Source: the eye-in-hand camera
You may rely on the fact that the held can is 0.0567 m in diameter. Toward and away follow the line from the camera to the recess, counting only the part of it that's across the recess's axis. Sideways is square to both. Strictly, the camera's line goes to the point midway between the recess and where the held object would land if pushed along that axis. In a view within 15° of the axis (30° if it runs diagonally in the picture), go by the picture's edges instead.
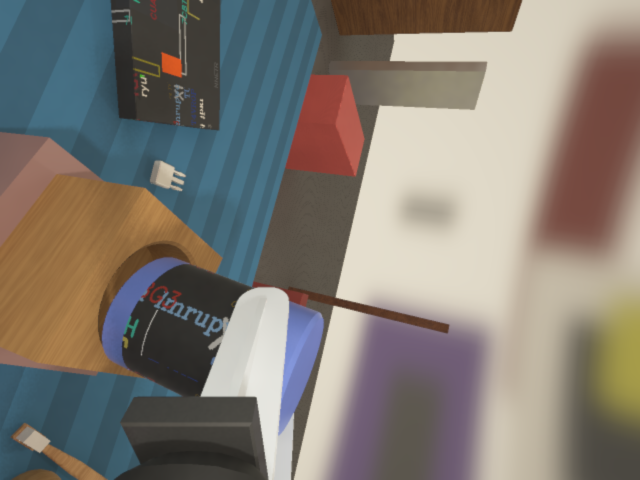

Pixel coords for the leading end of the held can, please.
(149, 308)

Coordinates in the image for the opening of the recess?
(157, 301)

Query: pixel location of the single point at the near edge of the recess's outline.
(110, 286)

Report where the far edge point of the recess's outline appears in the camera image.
(190, 311)

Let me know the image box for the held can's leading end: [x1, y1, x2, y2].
[102, 259, 184, 358]

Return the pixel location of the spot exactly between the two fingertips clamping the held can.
(271, 339)

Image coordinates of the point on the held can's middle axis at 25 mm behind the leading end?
(189, 325)

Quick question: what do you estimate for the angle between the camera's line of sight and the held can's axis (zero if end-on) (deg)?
55

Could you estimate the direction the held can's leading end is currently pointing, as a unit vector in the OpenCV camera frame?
[-0.93, -0.30, 0.23]

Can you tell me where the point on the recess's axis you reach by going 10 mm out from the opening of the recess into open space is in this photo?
(171, 305)

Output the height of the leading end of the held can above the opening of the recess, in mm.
5.1

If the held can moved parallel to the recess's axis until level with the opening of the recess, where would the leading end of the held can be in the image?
(141, 306)

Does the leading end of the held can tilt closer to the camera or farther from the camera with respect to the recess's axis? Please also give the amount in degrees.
7 deg closer

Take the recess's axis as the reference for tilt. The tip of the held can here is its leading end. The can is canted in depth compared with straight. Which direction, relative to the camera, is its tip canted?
Toward the camera

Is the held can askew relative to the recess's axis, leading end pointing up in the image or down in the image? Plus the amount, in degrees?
5 deg up

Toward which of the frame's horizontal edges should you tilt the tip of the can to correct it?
Toward the bottom edge

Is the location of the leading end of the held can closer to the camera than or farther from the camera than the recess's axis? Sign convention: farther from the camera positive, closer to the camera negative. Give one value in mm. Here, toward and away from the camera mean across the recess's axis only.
-8.9

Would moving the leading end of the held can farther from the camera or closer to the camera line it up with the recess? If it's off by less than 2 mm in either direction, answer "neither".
Farther
